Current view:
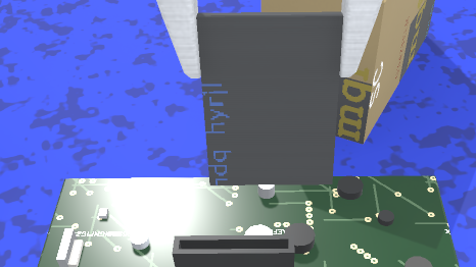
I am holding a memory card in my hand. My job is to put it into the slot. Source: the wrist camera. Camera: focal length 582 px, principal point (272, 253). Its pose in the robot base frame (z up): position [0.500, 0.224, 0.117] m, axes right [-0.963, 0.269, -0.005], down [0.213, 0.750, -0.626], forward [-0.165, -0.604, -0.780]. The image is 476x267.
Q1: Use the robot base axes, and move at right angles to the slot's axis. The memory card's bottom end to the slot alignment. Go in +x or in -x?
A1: +x

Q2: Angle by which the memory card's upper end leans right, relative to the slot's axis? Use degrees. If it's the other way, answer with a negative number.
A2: 1

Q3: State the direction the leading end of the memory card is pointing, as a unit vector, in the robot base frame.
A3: [0.06, 0.23, -0.97]

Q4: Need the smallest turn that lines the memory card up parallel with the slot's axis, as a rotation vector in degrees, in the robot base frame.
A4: [-13, 4, 0]

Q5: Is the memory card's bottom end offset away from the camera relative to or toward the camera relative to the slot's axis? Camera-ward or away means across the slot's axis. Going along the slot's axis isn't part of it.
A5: Toward

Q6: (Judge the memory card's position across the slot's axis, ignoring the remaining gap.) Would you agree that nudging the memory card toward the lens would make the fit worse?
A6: Yes

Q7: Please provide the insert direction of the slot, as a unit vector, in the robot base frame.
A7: [0.00, 0.00, -1.00]

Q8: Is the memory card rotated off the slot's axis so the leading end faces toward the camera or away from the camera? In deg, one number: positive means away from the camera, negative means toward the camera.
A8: -14
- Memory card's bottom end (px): (271, 182)
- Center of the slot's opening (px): (233, 244)
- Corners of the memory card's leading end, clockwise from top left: (210, 180), (331, 179), (332, 185), (209, 185)
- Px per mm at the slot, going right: 4.5
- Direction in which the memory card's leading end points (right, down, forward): [0.00, 0.80, 0.61]
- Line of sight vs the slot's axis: 40°
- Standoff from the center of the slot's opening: 20 mm
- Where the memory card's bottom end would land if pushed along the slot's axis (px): (271, 246)
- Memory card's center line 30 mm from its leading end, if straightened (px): (269, 45)
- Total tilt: 14°
